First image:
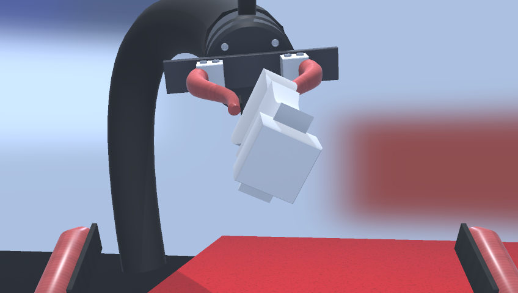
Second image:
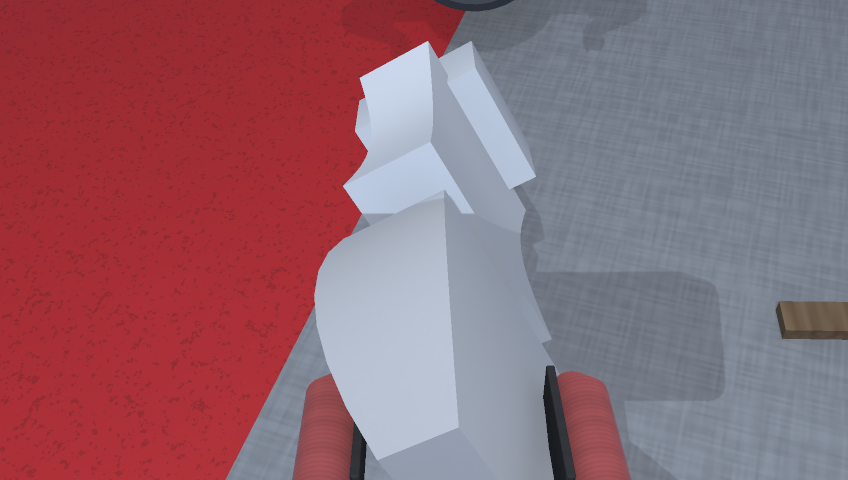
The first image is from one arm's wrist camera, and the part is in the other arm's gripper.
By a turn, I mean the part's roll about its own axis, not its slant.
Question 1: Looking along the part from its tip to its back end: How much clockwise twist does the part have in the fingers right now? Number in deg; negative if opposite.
29
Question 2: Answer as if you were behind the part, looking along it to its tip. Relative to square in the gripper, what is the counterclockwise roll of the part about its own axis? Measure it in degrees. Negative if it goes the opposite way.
29
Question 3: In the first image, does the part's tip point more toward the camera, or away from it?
Toward
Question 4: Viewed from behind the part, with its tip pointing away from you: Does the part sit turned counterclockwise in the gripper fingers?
Yes
